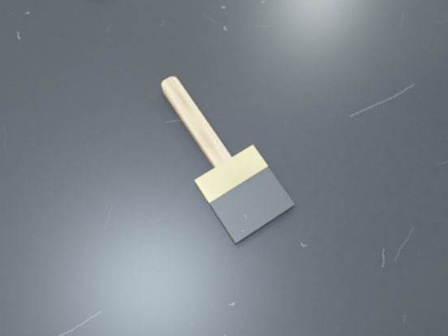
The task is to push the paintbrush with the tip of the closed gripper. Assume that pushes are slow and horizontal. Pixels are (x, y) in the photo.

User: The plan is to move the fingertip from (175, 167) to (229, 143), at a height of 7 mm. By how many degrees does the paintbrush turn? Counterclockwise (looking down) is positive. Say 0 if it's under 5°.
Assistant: -23
